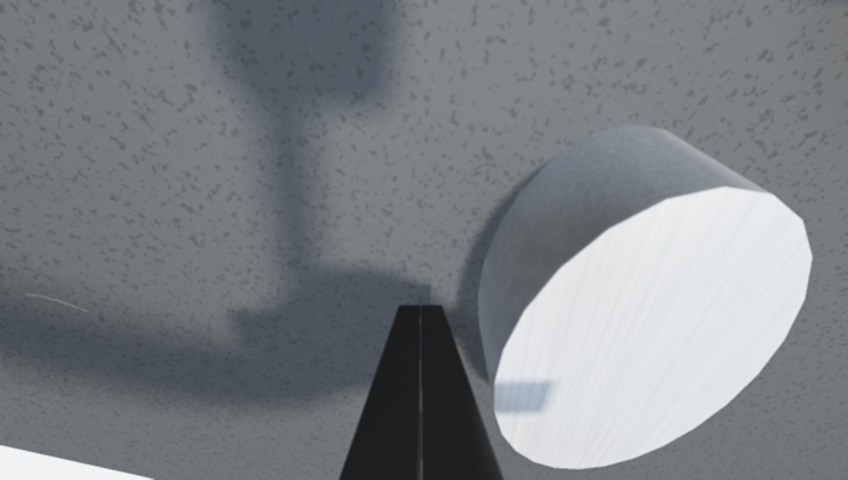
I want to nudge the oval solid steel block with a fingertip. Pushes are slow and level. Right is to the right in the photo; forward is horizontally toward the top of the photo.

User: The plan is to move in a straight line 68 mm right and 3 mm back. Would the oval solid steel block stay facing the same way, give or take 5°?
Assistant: Yes

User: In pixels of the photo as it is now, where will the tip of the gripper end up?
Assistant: [602, 317]

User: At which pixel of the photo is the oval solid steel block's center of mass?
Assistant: [599, 330]

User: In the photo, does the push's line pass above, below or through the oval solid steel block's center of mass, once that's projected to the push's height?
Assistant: Through it
